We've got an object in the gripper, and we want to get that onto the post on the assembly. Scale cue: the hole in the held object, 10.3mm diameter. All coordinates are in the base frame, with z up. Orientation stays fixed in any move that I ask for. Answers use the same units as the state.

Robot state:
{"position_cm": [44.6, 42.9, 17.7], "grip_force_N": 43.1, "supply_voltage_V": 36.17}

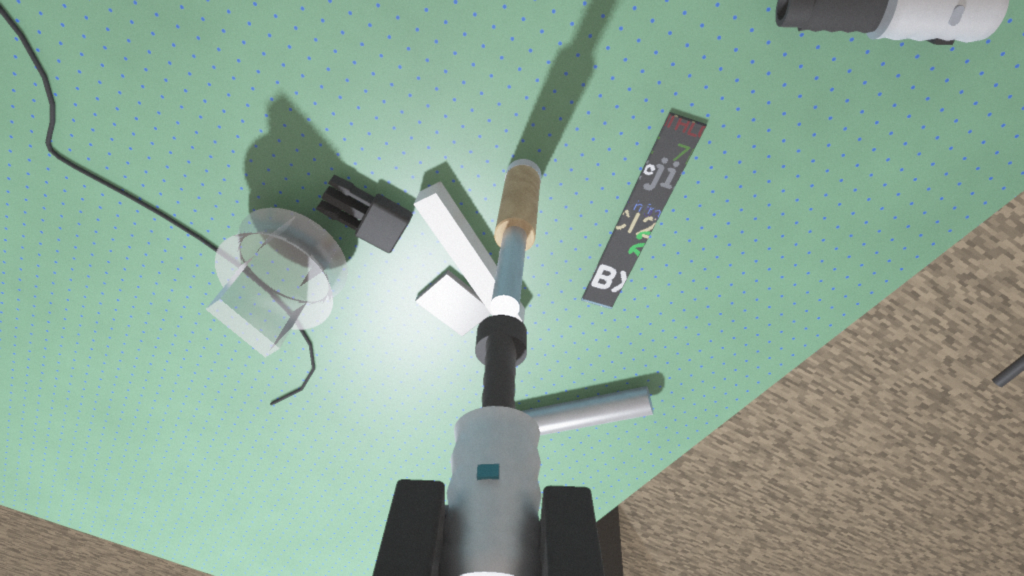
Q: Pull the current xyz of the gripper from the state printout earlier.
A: [44.6, 42.9, 17.7]

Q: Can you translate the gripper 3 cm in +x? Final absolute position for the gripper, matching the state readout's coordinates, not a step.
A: [47.6, 42.9, 17.7]

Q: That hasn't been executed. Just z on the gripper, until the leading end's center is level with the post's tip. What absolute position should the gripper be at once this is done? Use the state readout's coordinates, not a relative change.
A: [44.6, 42.9, 15.5]
